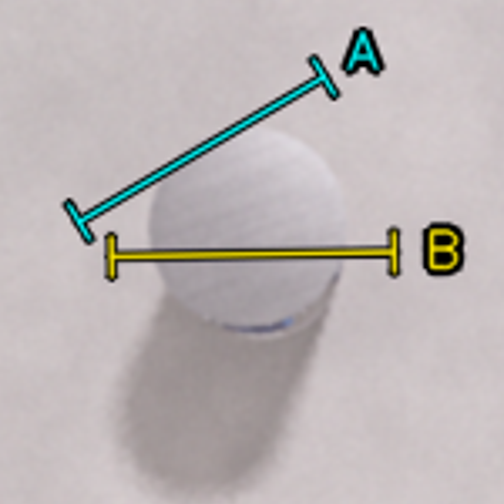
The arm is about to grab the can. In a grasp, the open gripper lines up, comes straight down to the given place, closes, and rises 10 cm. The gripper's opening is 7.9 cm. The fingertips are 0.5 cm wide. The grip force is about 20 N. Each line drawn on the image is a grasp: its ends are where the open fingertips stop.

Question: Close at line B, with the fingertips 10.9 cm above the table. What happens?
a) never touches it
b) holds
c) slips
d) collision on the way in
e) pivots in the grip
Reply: b
